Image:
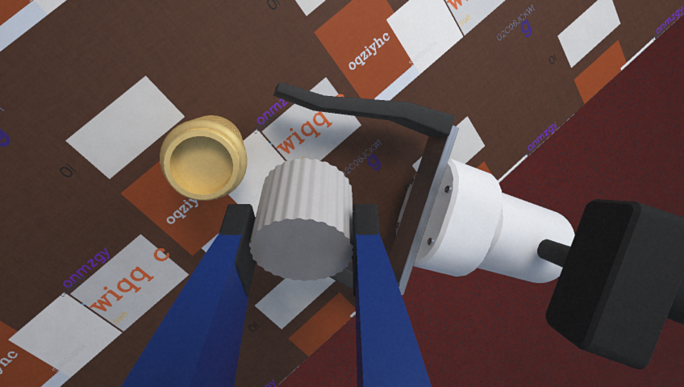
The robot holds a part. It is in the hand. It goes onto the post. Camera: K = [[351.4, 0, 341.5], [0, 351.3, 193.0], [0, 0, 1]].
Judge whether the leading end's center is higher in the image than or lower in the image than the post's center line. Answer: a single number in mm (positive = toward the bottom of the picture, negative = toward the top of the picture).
+9.7

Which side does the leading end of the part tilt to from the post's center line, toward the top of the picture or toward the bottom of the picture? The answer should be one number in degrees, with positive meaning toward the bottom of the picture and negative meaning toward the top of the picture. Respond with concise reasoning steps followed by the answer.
Leading end at (307, 192)
20 mm back along its center line: (304, 231)
If it were straight, that would be at (319, 205)
The difference has a component of 27.2 px toward the bottom of the picture
At about 2.69 px/mm, that's 27.2 / 2.69 = 10.1 mm
Its tail end leans asin(10.1 / 20) = 30° that way, so its leading end points toward the top of the picture
=> -30

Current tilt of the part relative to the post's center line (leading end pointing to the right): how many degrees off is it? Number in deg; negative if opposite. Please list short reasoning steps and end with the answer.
Leading end at (307, 192)
20 mm back along its center line: (304, 231)
If it were straight, that would be at (319, 205)
The difference has a component of 13.7 px to the left
At about 2.78 px/mm, that's 13.7 / 2.78 = 4.9 mm
Its tail end leans asin(4.9 / 20) = 14° that way, so its leading end points to the right
=> +14

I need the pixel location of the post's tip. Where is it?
(202, 165)

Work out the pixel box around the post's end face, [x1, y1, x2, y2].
[164, 131, 237, 199]

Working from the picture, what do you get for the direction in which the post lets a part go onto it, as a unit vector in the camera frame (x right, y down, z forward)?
[-0.29, -0.23, 0.93]

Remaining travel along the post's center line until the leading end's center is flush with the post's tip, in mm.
Hard to tell from nearly end-on: about 16 to 33 mm. A look from the side would settle it.
